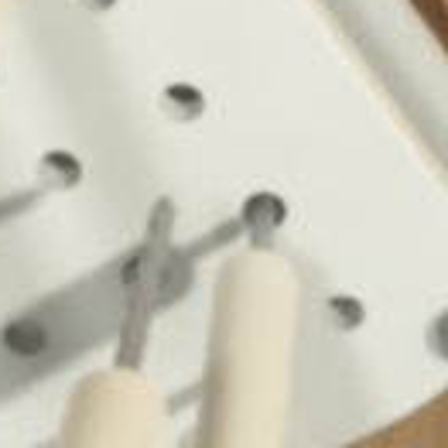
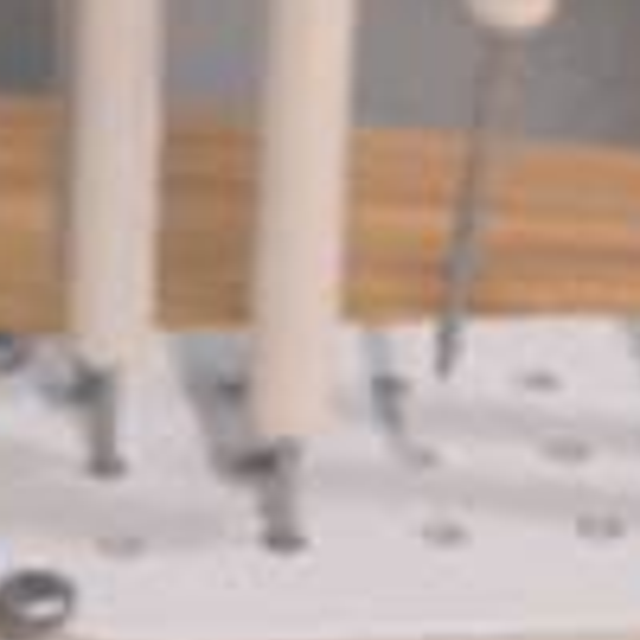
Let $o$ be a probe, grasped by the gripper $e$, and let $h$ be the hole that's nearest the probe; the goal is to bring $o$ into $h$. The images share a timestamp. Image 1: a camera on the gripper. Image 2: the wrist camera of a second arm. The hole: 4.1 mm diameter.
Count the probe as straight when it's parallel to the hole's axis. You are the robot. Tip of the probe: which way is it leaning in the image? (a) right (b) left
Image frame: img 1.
a
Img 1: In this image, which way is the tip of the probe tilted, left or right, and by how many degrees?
Right, 2 degrees
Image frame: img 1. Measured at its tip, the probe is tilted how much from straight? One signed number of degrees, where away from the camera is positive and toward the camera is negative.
+6°
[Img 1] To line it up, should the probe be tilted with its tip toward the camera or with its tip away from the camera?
Tilt it 6° with its tip toward the camera.
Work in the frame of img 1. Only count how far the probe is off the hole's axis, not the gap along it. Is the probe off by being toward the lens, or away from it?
Away from the lens, 1.0 mm.
